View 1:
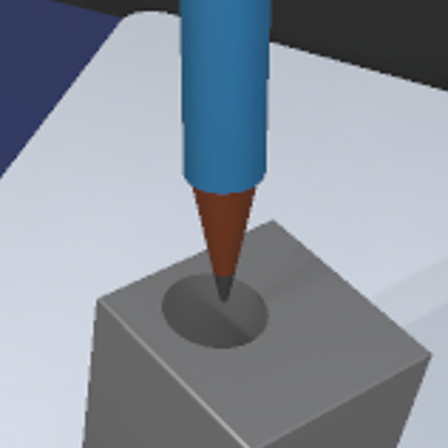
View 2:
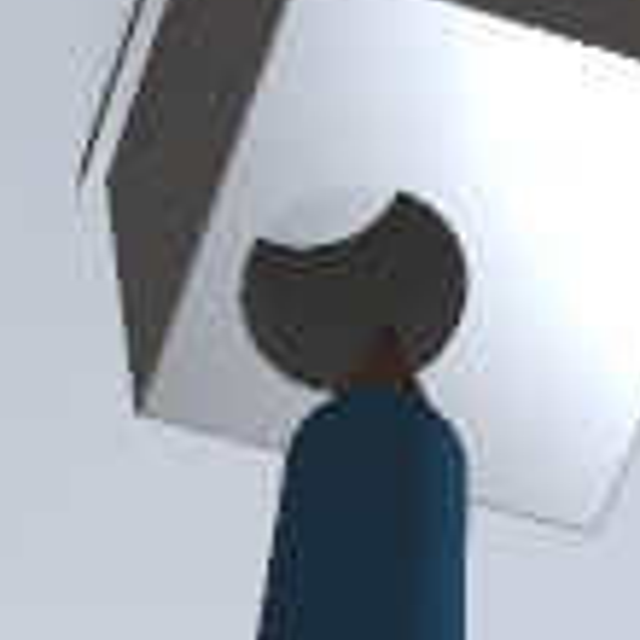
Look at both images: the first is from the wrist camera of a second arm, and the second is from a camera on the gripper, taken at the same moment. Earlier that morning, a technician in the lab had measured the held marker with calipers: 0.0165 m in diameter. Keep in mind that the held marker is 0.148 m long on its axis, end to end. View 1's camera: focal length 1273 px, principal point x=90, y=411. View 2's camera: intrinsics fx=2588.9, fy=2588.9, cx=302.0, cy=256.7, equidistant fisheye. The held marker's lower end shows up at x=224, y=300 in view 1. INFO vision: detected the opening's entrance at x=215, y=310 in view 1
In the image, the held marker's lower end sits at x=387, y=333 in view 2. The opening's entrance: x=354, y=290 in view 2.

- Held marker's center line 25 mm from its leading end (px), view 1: x=224, y=200
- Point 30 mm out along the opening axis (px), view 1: x=235, y=203
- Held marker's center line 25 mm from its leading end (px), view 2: x=378, y=439
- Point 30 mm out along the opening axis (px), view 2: x=398, y=420
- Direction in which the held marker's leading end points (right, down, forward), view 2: [0.06, -0.36, 0.93]
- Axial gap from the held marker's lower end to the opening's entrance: 6.2 mm
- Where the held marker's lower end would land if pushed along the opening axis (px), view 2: x=379, y=309
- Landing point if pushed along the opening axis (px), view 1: x=220, y=320
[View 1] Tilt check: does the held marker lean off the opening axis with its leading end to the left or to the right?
Right
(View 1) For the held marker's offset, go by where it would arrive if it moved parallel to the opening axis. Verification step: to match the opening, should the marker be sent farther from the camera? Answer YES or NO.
YES
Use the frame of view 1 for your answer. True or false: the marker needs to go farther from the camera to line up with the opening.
True
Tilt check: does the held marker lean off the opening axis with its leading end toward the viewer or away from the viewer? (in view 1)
Toward
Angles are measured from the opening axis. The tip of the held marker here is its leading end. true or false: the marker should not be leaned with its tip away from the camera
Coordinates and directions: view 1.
false
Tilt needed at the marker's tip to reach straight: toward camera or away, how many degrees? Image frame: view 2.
Toward, 5°
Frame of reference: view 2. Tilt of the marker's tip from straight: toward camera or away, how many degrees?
Away, 5°
